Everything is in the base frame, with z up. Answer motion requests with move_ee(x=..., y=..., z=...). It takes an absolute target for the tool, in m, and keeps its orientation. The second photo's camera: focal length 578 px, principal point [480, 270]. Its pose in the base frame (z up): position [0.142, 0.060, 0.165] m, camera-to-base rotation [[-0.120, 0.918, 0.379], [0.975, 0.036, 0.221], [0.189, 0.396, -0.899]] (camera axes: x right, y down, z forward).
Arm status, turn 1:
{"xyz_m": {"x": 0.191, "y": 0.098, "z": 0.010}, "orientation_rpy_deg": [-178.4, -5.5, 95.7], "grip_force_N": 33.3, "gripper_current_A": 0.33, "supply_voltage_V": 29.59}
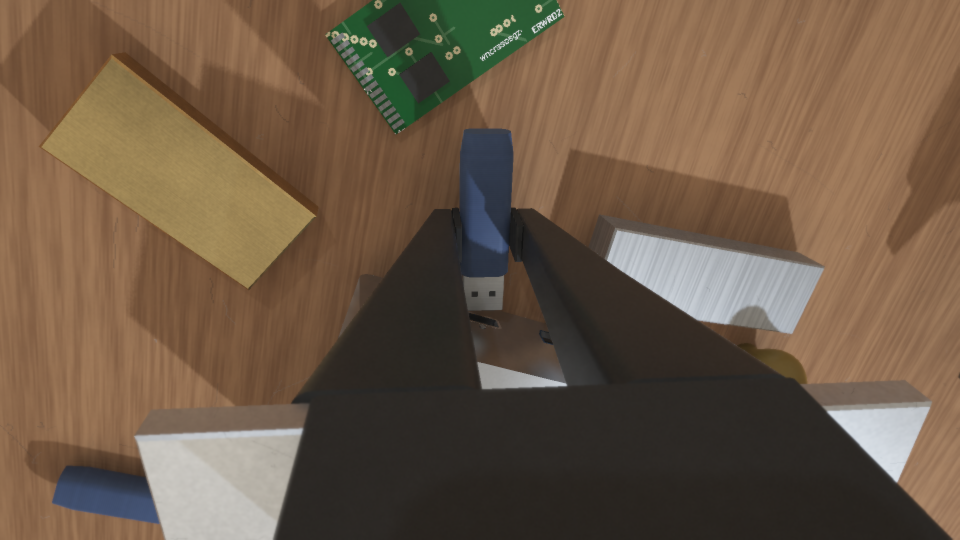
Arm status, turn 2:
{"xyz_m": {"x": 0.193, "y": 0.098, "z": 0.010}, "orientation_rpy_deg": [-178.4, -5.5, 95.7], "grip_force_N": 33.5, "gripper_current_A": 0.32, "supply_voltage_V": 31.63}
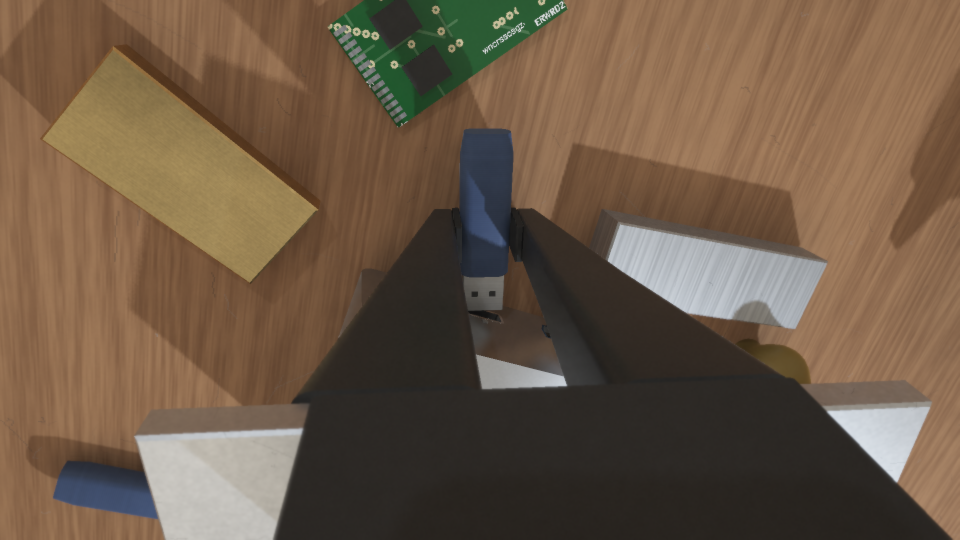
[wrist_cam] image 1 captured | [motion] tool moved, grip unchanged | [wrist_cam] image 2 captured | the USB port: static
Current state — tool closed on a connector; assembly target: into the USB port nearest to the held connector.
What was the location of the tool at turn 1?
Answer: {"x": 0.191, "y": 0.098, "z": 0.010}

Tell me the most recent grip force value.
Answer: 33.5 N

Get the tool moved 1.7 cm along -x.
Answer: move_ee(x=0.176, y=0.098, z=0.010)
